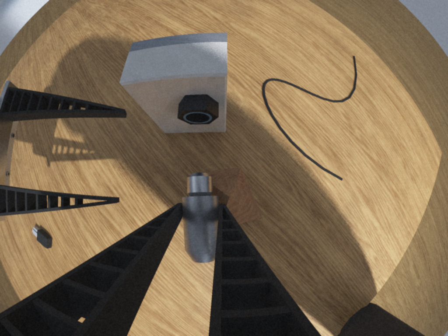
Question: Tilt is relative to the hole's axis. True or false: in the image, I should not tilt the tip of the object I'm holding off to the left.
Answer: True
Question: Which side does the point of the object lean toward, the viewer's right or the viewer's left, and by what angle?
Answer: The viewer's left, 2.6°
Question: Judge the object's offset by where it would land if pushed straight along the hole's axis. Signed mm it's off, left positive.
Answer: -2.4 mm
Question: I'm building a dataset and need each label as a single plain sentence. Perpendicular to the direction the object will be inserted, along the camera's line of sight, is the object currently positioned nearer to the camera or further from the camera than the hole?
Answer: It is positioned nearer to the camera.
